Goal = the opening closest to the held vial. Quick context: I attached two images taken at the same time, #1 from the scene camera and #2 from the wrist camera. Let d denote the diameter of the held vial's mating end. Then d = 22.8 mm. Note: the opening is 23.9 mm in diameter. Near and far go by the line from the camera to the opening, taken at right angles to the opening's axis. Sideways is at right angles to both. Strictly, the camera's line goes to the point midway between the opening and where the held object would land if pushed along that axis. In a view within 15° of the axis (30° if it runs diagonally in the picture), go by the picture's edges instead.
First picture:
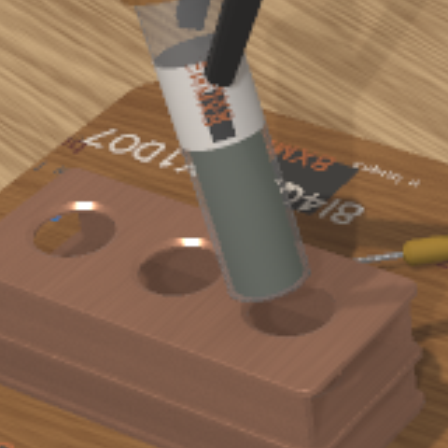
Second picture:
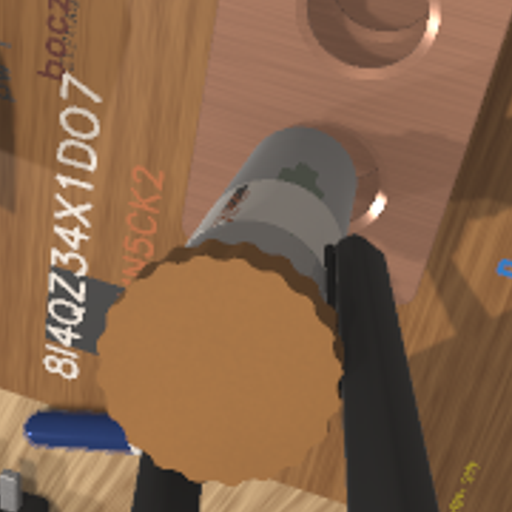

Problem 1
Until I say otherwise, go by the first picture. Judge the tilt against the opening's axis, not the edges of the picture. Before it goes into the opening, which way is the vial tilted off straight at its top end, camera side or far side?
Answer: Far side
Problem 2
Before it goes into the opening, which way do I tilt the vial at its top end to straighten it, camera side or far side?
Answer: Camera side
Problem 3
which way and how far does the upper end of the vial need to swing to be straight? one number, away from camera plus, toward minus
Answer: -13°
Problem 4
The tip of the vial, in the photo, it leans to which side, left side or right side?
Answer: right
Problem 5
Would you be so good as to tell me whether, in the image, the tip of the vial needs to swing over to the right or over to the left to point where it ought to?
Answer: It needs to swing 9° over to the left.
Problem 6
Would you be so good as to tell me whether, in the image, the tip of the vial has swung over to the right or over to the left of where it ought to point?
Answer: It has swung 9° over to the right.
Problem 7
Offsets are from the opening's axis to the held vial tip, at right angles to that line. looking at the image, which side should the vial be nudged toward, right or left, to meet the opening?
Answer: right
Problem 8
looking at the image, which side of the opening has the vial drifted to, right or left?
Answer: left
